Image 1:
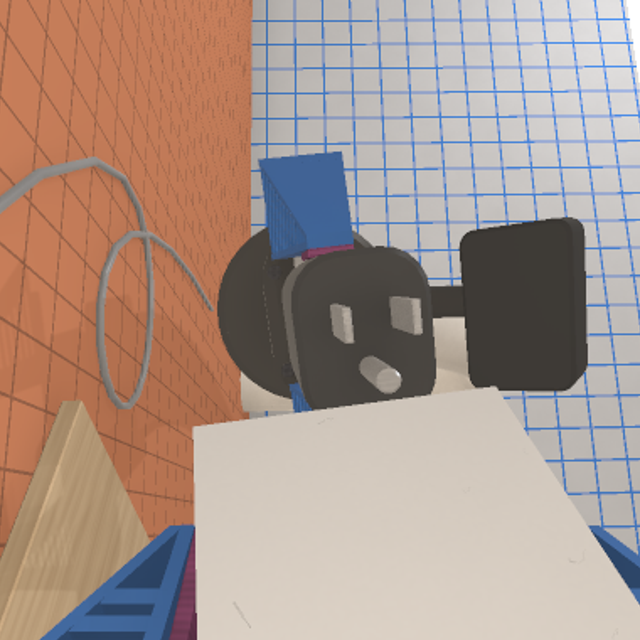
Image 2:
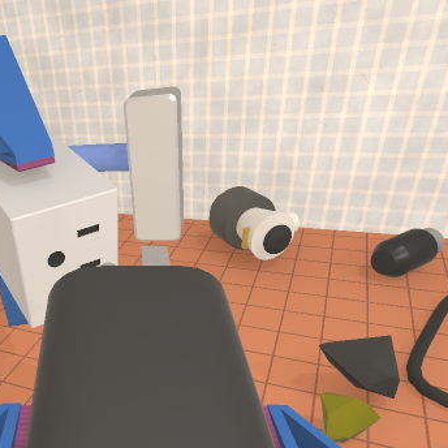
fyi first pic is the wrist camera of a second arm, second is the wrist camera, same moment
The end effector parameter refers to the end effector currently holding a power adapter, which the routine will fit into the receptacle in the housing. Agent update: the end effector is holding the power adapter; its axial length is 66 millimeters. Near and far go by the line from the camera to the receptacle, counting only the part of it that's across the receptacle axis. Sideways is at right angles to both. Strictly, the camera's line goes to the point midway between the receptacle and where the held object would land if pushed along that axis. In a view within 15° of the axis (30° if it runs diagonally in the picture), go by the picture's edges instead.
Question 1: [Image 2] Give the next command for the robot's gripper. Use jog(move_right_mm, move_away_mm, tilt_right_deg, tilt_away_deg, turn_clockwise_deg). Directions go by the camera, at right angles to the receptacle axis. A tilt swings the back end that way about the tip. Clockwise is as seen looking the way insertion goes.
jog(-8.8, 5.2, 23, 18, -2)
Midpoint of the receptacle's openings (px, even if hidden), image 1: (370, 477)
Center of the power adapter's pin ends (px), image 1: (386, 349)
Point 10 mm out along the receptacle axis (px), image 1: (356, 432)
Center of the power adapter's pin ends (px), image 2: (131, 268)
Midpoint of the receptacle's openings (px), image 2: (74, 253)
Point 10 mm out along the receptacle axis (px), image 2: (89, 271)
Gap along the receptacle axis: 25.0 mm
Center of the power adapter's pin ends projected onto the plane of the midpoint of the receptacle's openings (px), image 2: (87, 223)
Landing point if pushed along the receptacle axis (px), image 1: (430, 445)
